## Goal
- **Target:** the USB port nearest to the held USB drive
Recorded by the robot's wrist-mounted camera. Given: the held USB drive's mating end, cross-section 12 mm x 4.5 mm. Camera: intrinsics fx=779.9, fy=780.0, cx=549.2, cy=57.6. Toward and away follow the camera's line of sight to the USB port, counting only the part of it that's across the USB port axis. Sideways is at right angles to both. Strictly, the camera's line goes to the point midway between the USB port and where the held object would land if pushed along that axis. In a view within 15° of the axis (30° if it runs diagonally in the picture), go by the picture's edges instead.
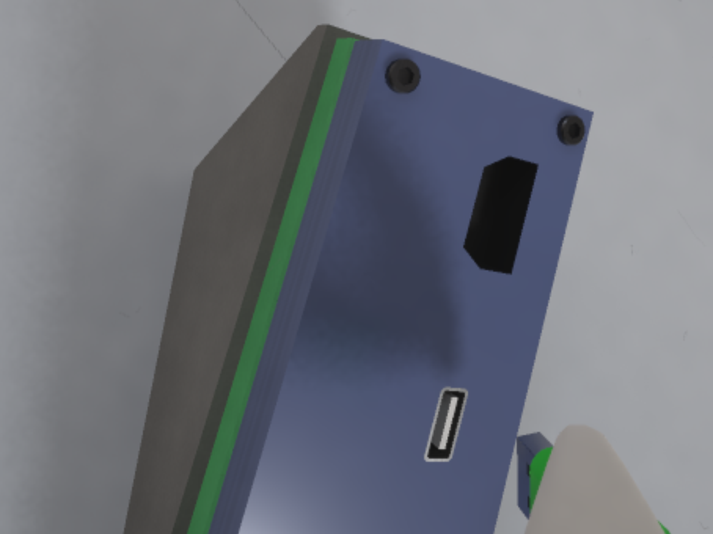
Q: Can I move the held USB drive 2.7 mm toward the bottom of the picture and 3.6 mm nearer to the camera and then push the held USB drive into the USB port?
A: No. Tilt the held USB drive's tail end 7° toward the top of the picture and 9° further from the camera, pivoting on its tip. Turn it 17° clockwise, as seen from its tail end. Then make that move, and slide it straight in.
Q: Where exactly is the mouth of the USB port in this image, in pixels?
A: [446, 424]
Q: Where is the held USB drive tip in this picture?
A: [528, 468]
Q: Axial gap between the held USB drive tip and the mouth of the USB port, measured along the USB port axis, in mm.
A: 21.9 mm
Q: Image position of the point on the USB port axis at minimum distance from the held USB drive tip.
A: [506, 473]
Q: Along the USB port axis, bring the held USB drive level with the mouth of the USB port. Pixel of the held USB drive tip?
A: [466, 421]
